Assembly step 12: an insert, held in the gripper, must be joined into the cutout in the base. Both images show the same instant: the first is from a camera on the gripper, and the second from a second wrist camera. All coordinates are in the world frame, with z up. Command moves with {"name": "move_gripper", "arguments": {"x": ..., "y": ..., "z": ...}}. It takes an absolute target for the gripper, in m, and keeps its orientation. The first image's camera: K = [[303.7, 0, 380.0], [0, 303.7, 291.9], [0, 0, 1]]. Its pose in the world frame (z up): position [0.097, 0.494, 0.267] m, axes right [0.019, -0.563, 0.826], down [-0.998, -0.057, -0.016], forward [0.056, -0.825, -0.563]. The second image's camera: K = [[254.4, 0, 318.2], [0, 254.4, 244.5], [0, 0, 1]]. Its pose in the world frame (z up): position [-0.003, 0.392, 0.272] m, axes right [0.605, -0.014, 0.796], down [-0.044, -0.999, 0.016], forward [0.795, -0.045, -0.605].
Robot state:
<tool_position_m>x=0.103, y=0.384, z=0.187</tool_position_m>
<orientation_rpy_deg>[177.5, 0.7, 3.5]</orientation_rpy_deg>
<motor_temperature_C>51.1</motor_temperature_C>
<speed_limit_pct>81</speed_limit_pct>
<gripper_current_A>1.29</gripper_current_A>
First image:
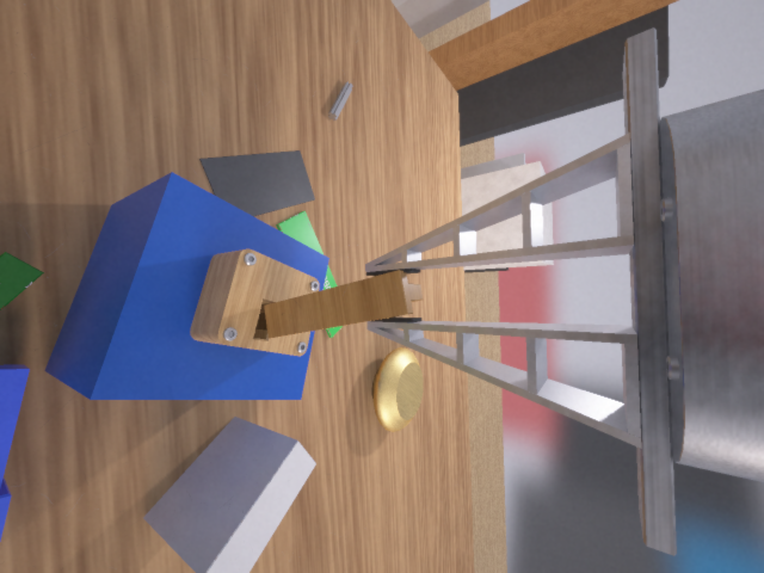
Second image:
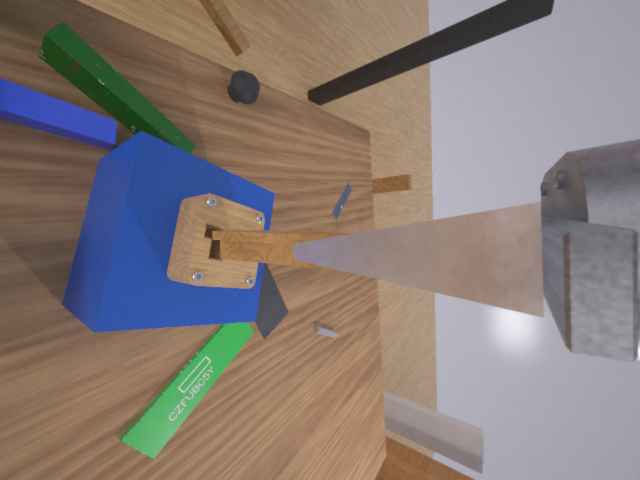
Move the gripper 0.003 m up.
{"name": "move_gripper", "arguments": {"x": 0.103, "y": 0.384, "z": 0.190}}
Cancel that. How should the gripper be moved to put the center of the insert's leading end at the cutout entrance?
{"name": "move_gripper", "arguments": {"x": 0.102, "y": 0.384, "z": 0.184}}
